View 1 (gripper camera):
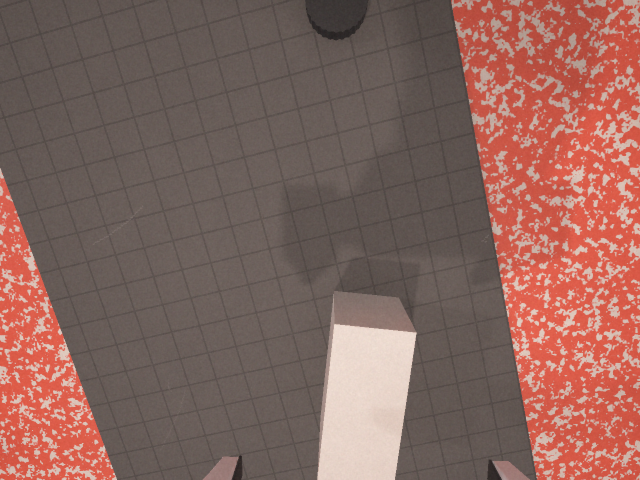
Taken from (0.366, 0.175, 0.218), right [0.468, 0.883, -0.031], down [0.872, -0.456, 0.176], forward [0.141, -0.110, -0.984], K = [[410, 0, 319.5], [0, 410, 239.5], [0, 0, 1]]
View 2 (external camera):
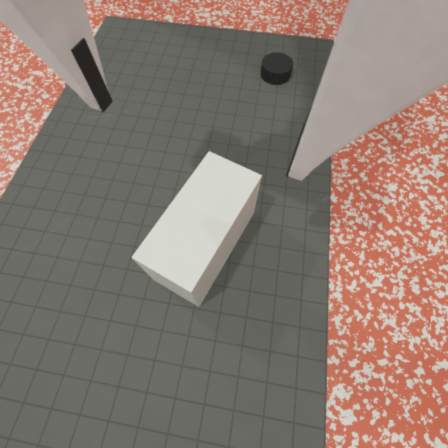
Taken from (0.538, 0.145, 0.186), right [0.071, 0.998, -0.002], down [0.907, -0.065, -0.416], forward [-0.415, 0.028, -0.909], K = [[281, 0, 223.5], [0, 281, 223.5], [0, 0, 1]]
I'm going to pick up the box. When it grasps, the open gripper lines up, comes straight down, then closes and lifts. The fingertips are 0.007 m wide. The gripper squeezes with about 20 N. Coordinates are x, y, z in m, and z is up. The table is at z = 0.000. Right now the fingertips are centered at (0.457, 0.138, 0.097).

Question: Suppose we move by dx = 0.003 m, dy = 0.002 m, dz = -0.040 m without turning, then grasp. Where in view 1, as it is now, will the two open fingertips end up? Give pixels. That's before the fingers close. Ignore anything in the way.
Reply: (269, 402) and (459, 404)

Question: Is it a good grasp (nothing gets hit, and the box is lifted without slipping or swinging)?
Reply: No.
